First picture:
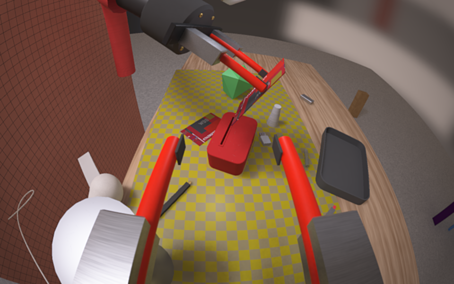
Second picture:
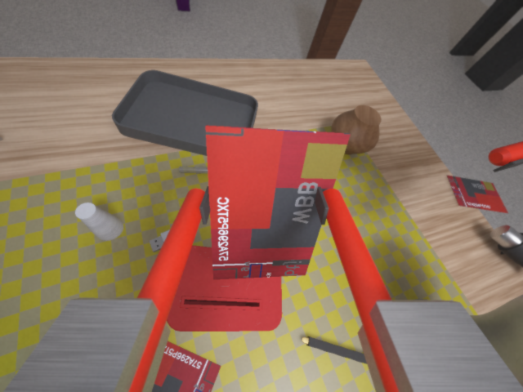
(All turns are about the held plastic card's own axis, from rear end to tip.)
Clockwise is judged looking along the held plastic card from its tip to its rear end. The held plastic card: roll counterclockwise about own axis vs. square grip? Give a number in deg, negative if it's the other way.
-7
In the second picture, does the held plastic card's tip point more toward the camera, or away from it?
Away
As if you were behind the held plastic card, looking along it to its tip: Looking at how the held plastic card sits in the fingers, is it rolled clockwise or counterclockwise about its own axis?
Counterclockwise
